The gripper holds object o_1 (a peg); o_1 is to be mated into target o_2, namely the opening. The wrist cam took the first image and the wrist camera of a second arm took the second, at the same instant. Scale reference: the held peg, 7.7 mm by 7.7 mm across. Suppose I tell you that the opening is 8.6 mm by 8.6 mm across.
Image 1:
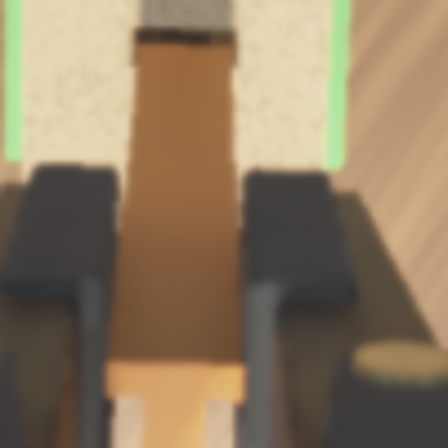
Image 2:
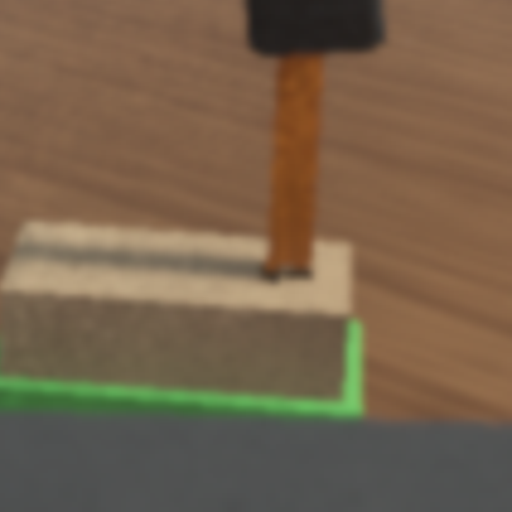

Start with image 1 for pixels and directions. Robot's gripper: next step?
It's lined up and straight, so guide it straight in.
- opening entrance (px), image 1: [184, 79]
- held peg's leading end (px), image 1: [184, 90]
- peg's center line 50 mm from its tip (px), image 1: [175, 349]
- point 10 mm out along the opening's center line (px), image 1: [183, 119]
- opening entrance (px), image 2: [286, 271]
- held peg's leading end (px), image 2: [289, 261]
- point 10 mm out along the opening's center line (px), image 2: [289, 216]
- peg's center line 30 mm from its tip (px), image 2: [298, 93]
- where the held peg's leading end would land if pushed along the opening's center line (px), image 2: [288, 271]
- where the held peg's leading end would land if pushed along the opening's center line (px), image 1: [184, 83]
